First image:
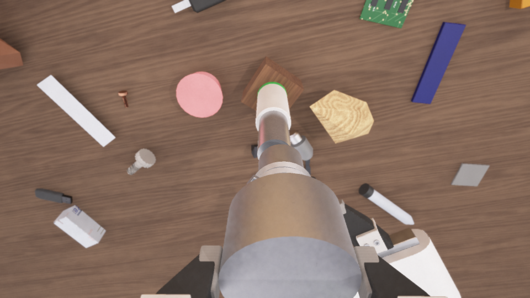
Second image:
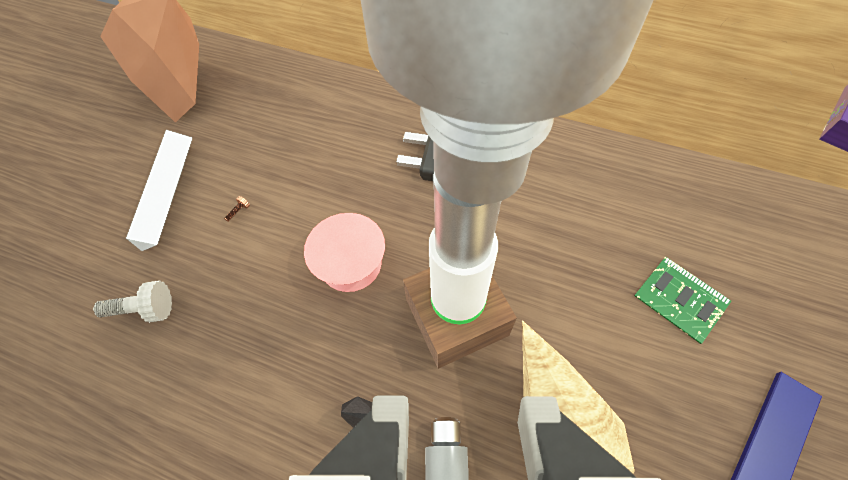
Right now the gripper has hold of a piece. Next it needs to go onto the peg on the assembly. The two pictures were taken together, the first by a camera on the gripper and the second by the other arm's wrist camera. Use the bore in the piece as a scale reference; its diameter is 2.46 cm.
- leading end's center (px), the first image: (280, 162)
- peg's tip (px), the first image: (274, 154)
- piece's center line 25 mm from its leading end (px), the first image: (282, 186)
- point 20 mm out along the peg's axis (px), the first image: (275, 171)
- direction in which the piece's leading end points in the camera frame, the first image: [0.01, -0.53, 0.85]
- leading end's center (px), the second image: (479, 166)
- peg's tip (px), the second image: (469, 176)
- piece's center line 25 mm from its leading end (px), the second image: (486, 109)
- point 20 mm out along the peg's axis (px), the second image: (472, 136)
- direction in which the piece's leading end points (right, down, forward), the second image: [0.03, 0.48, 0.87]
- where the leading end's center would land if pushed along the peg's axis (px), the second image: (477, 183)
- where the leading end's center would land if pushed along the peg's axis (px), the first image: (279, 155)
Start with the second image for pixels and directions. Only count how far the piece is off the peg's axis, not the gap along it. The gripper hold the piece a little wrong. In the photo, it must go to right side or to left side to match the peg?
Left side
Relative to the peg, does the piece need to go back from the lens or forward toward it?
Back from the lens, 2.2 mm.
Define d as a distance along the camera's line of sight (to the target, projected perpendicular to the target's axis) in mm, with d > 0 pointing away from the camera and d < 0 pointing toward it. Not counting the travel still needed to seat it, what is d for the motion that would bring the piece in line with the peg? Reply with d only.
2.2
